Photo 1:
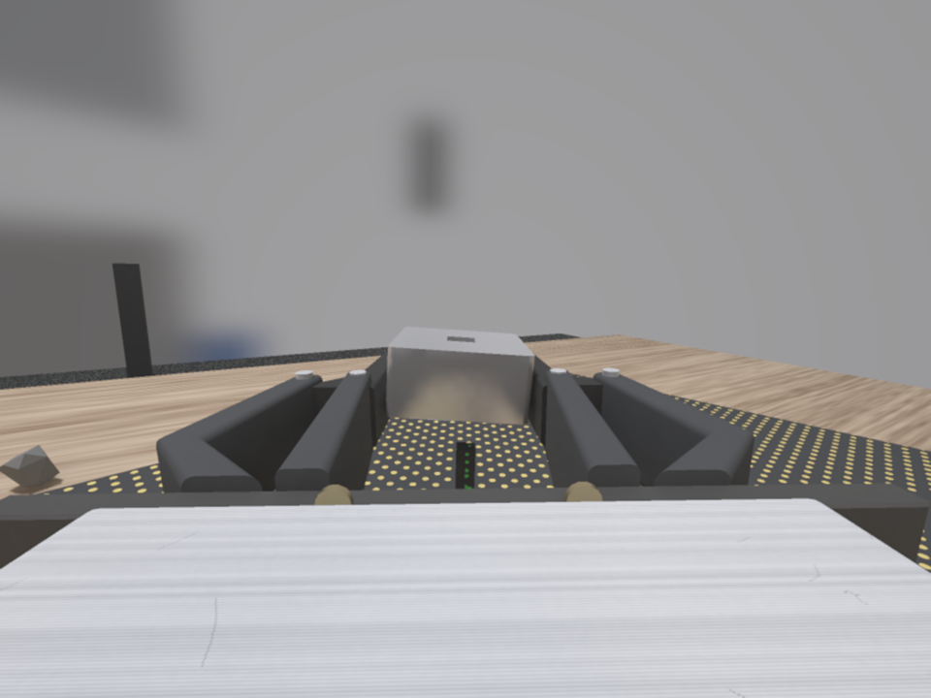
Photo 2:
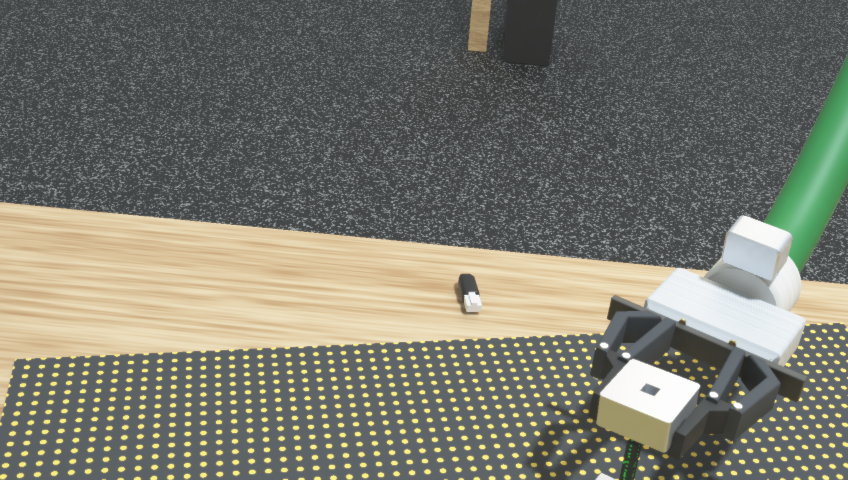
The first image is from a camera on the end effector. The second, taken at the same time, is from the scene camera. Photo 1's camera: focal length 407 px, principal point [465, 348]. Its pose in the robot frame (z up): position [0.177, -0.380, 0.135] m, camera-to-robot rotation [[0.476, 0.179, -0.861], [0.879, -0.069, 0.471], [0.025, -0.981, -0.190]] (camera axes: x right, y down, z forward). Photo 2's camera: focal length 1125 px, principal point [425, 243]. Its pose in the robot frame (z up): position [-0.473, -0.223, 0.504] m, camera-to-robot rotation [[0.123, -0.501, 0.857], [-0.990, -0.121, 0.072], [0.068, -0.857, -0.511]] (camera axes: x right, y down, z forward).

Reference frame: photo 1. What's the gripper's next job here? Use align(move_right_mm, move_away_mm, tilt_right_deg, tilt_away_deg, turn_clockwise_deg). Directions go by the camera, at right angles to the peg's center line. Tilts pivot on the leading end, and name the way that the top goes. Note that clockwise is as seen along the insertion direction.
align(3.5, 0.6, -3, 0, 0)
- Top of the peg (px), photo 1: [465, 446]
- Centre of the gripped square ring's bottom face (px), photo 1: [457, 399]
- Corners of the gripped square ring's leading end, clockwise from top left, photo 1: [403, 379], [510, 386], [528, 425], [384, 417]
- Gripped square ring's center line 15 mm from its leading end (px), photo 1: [459, 358]
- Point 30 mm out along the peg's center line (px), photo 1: [467, 366]
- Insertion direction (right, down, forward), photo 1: [-0.03, 0.98, 0.19]
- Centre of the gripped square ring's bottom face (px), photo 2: [645, 419]
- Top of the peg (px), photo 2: [634, 441]
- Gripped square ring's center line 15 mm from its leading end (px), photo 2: [648, 398]
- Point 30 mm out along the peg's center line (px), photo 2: [643, 401]
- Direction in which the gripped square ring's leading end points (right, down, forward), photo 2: [-0.03, 0.87, 0.49]
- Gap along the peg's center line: 18.0 mm
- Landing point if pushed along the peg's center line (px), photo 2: [640, 443]
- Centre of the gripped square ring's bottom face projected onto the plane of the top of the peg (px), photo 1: [456, 446]
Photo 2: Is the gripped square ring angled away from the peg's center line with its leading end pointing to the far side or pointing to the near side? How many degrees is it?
Near side, 1 degree
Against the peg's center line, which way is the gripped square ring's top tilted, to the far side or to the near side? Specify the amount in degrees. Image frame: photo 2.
Far side, 1 degree
